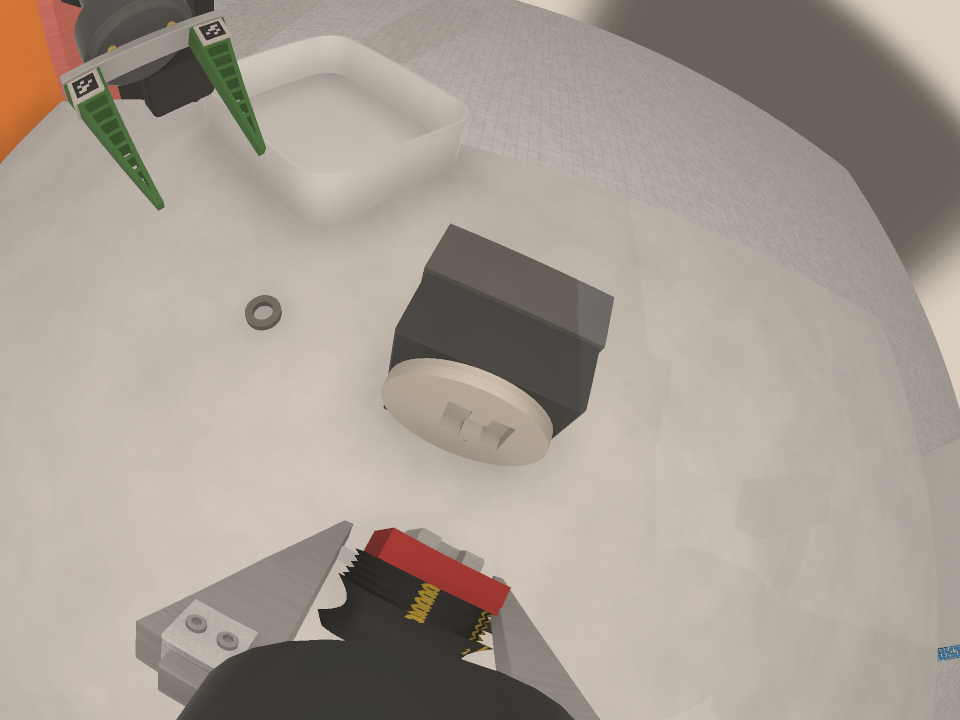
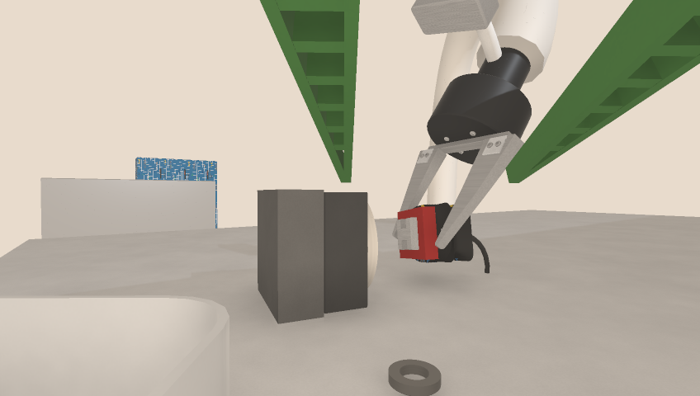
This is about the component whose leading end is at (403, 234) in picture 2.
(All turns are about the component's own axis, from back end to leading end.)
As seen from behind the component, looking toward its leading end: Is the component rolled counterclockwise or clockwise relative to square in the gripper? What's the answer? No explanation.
Clockwise
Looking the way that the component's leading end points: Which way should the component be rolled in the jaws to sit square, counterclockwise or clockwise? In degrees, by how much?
Counterclockwise, 9°
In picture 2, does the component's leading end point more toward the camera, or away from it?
Toward
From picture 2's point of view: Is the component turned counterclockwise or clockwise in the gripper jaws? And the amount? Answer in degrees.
Counterclockwise, 9°
